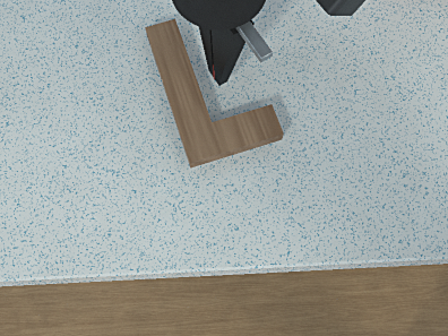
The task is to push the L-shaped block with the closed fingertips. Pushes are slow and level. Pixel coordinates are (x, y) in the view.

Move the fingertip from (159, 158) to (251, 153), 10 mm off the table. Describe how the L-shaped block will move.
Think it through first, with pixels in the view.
In the view, it goes mostly right.
The center of mass is at (200, 102).
The push's line passes below the center of mass.
Pushing right, below the center of mass, turns it counterclockwise.
Answer: It slides, and turns counterclockwise by about 35° (seen from above).
